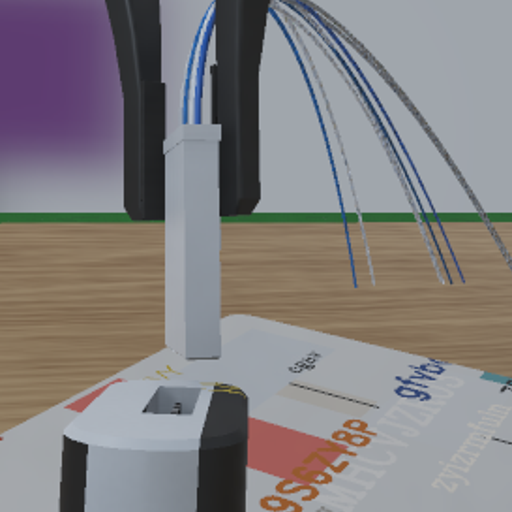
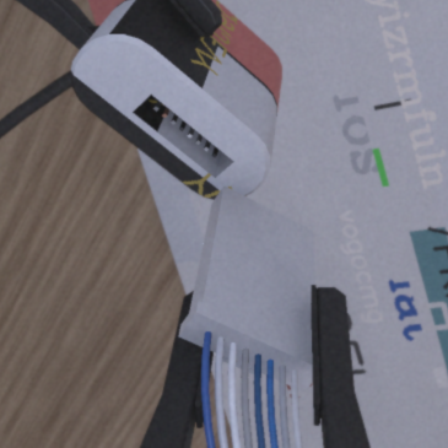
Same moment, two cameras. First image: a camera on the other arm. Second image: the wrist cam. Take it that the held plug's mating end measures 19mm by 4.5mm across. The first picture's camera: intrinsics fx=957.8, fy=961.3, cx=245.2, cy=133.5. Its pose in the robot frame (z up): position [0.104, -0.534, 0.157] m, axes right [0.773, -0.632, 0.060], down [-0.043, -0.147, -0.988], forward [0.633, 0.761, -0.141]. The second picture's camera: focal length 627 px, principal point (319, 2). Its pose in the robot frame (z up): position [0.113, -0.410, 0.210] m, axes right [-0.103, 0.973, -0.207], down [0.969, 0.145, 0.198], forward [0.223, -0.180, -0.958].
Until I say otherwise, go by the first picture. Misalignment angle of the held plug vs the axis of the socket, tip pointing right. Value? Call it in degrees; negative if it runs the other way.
3
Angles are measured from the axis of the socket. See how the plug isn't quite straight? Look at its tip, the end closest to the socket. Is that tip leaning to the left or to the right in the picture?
Right
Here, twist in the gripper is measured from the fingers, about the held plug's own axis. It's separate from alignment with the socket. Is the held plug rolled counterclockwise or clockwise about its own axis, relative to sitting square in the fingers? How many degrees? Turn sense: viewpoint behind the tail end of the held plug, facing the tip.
32° clockwise
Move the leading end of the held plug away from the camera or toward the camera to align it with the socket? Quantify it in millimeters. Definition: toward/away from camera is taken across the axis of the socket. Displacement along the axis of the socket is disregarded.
20.4 mm toward
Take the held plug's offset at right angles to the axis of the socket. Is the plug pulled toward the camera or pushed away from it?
pushed
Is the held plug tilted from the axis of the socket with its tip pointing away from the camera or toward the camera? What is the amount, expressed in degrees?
0°
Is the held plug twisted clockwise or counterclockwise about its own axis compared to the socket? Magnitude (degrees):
13° counterclockwise
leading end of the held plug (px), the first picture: (191, 352)
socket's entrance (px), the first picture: (174, 399)
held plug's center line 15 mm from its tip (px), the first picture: (190, 239)
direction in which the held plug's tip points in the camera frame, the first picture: [0.02, 0.99, -0.12]
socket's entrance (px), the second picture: (184, 137)
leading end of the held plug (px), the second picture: (263, 216)
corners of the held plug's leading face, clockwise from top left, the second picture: (224, 184), (313, 229), (300, 246), (211, 202)
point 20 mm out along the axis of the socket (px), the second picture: (156, 212)
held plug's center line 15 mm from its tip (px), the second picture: (258, 276)
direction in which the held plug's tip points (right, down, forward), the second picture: [-0.03, -0.33, 0.94]
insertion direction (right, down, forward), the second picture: [0.01, -0.37, 0.93]
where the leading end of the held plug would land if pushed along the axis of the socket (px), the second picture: (264, 205)
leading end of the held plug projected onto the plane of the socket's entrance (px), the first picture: (190, 376)
